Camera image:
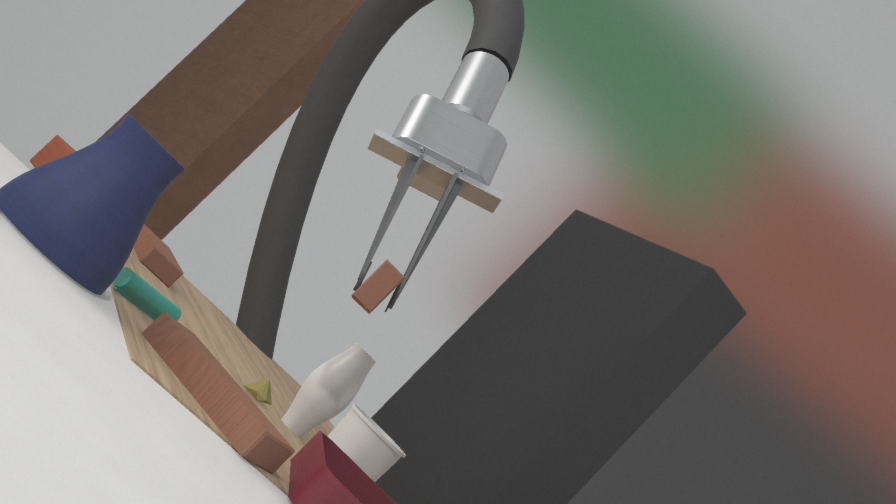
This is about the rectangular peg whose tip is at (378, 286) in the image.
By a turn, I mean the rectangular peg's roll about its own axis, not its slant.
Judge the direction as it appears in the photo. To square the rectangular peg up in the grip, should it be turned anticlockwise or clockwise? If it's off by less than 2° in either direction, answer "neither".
Anticlockwise
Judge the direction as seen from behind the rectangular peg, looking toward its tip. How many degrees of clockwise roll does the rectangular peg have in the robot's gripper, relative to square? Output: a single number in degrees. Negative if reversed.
-18
